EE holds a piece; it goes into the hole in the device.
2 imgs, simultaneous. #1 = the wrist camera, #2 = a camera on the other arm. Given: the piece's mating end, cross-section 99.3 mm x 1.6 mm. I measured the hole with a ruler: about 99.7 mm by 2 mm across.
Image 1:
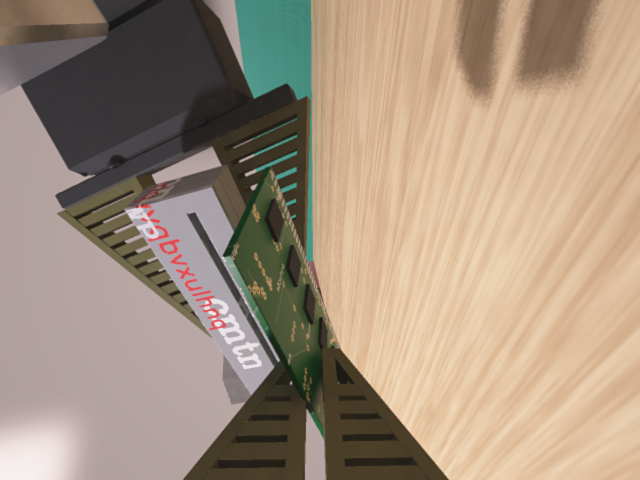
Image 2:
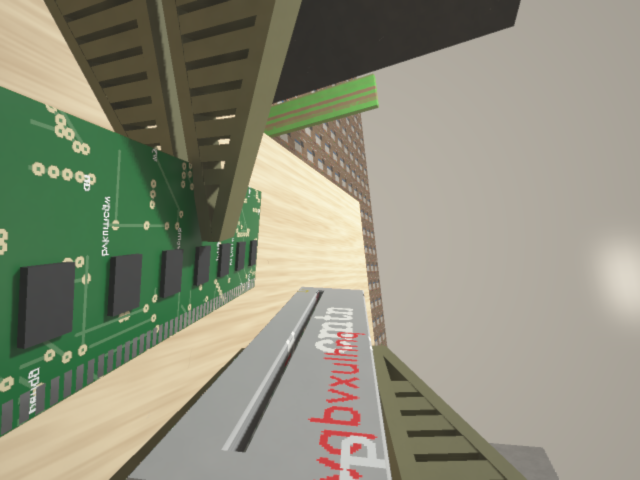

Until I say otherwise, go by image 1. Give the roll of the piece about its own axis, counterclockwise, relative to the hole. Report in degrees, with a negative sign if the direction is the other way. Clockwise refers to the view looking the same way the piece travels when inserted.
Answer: 0
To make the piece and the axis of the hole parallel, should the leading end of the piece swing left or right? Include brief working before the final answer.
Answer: Leading end at (320, 301)
30 mm back along its center line: (315, 382)
If it were straight, that would be at (321, 381)
The difference has a component of 5.0 px left
At about 3.78 px/mm, that's 5.0 / 3.78 = 1.3 mm
Its tail end leans asin(1.3 / 30) = 2° that way, so its leading end points right
=> Left
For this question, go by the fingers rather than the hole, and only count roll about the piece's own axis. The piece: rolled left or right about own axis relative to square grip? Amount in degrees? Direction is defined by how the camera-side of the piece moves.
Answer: Left, 16°
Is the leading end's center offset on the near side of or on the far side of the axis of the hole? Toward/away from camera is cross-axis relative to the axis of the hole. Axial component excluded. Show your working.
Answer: Image 1: leading end at (320, 301), hole at (256, 328)
Image 2: leading end at (193, 321), hole at (301, 325)
Let g be the gap along the axis, d the offset away from image 1's camera, and s the offset to the right in image 1
s ≈ 21.6 mm
In image 1 it looks -12.2 mm out along the axis: 0.76 g + 0.65 d - 0.07 s = -12.2
In image 2 it looks 0.2 mm out along the axis: 0.96 g + 0.25 d + 0.15 s = 0.2
Solving: g = 1.6 mm, d = -18.3 mm
=> Near side
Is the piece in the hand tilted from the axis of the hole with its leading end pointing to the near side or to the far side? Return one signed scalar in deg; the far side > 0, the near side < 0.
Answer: -1
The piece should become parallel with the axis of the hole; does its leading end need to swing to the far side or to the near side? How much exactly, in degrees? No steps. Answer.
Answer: Far side, 1°
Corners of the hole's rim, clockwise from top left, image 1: (192, 221), (198, 219), (298, 398), (293, 399)
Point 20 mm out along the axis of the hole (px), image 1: (245, 377)
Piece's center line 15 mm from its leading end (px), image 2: (196, 263)
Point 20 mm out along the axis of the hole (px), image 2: (304, 251)
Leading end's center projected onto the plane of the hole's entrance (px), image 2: (192, 327)
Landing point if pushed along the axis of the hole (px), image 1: (320, 298)
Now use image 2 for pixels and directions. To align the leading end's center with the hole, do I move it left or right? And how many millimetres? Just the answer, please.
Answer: Right, 28.0 mm
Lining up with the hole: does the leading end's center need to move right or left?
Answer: Right
